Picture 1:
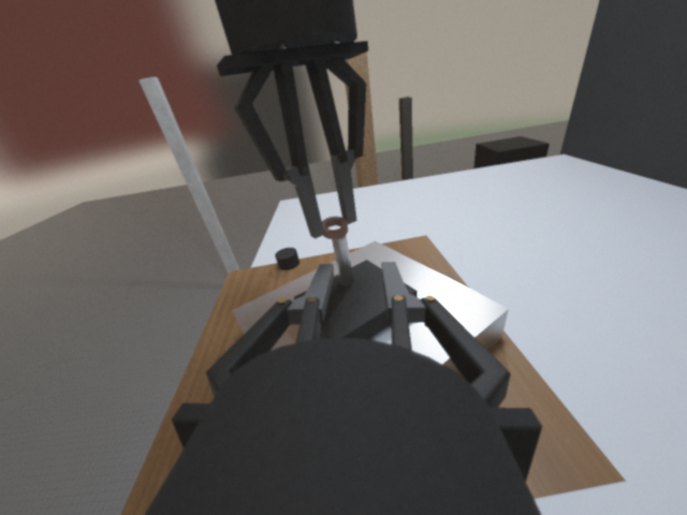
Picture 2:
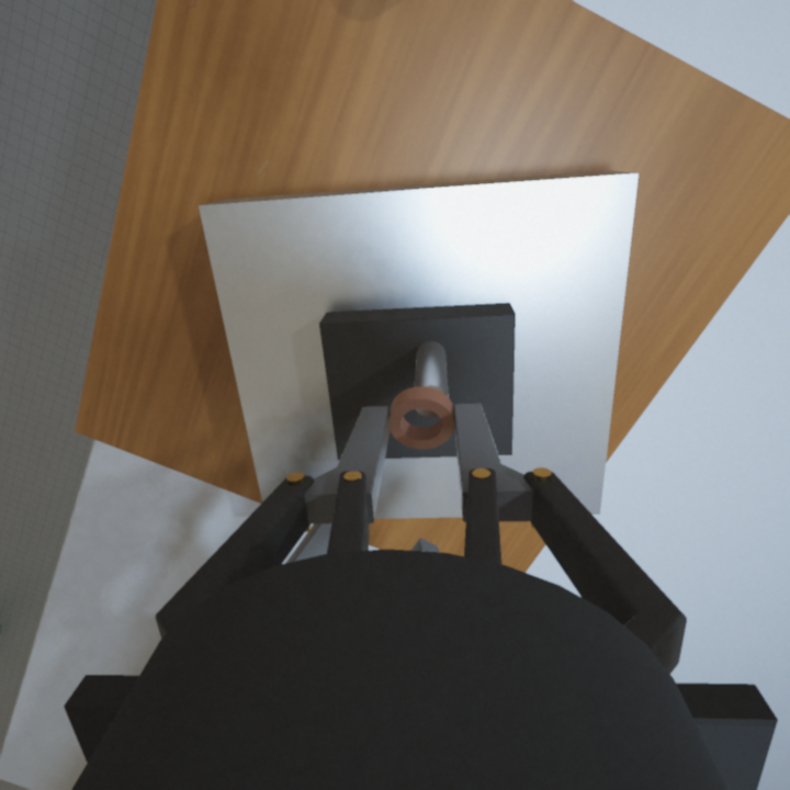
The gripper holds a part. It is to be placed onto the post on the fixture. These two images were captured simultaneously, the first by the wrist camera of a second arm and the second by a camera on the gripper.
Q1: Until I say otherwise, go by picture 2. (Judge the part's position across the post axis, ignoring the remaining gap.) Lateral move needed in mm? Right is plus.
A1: 3 mm
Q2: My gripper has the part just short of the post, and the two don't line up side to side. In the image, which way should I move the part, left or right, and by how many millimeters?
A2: Right, 3 mm
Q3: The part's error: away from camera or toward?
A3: Away from the camera.
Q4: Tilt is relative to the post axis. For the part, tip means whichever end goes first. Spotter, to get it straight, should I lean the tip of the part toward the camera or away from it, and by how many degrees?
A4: Away from the camera, 12°
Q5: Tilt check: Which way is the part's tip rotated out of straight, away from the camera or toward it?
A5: The tip is rotated 12° toward the camera.
